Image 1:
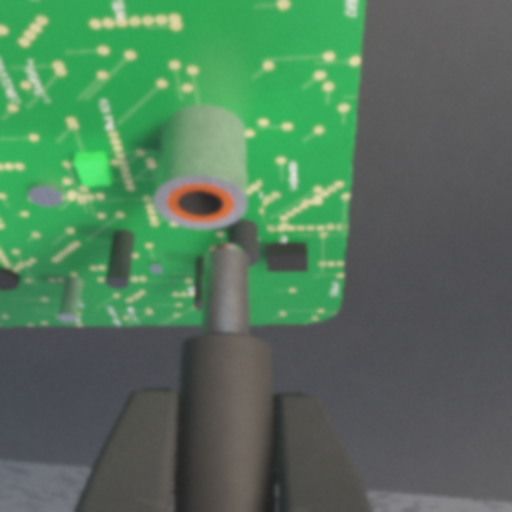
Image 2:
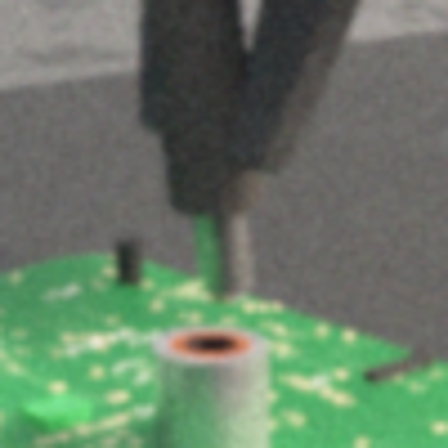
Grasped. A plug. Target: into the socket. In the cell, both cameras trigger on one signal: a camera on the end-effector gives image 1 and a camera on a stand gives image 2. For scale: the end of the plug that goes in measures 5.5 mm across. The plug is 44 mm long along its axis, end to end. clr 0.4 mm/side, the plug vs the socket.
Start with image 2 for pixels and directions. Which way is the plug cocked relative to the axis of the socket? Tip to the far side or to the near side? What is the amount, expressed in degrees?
far side, 5°

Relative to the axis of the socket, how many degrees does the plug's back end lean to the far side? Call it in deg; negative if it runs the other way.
-5

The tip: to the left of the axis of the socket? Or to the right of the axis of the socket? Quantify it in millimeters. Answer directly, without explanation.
right, 2 mm

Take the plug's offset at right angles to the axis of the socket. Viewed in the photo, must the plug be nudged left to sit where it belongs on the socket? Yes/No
Yes

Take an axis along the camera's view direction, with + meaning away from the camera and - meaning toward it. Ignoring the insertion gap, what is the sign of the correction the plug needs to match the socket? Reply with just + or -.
+

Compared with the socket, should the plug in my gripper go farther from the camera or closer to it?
It should go farther from the camera.

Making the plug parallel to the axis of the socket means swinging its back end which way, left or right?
right
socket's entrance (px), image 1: [200, 203]
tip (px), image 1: [226, 250]
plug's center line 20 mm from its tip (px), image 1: [225, 443]
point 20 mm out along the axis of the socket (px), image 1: [193, 364]
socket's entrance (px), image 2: [210, 344]
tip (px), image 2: [228, 295]
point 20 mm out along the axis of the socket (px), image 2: [208, 166]
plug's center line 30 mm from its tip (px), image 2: [196, 28]
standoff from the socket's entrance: 7 mm
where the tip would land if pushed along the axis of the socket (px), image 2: [228, 353]
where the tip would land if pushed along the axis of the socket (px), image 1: [226, 205]
